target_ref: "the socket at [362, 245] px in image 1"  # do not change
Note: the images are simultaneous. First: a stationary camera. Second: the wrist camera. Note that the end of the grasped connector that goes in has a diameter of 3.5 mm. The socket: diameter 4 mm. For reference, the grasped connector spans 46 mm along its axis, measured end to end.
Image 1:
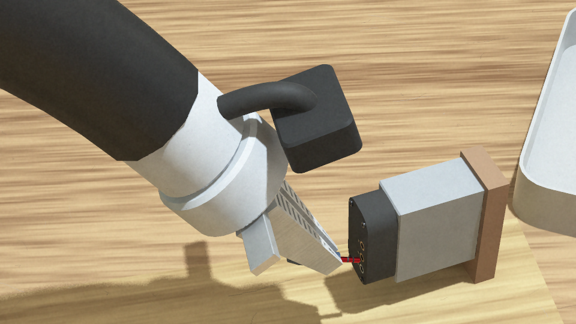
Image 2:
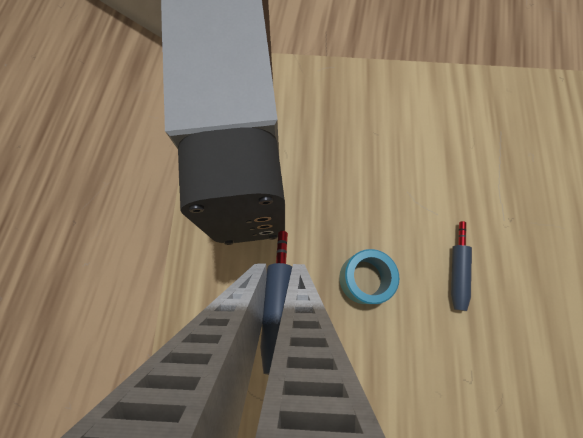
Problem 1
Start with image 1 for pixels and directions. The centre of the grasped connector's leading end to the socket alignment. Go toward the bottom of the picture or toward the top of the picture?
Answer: Up
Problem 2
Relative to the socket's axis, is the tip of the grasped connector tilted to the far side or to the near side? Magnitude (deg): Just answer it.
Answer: 7 degrees to the far side
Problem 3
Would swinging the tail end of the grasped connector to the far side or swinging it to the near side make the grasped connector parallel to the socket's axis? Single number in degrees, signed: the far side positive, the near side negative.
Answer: 7
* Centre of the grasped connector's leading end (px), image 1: [359, 260]
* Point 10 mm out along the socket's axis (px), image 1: [347, 250]
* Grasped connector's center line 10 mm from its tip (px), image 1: [344, 259]
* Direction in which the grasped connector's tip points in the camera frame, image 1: [0.96, 0.06, 0.29]
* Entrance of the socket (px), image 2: [262, 219]
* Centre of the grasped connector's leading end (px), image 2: [283, 232]
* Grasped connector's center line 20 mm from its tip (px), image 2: [279, 285]
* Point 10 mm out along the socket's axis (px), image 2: [265, 247]
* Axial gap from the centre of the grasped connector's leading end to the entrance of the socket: 4 mm
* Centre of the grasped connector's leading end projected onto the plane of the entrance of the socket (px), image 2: [281, 220]
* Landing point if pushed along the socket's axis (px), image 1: [366, 258]
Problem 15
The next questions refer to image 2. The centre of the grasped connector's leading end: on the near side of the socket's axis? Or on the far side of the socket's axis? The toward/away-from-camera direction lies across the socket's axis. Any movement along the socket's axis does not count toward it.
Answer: Far side
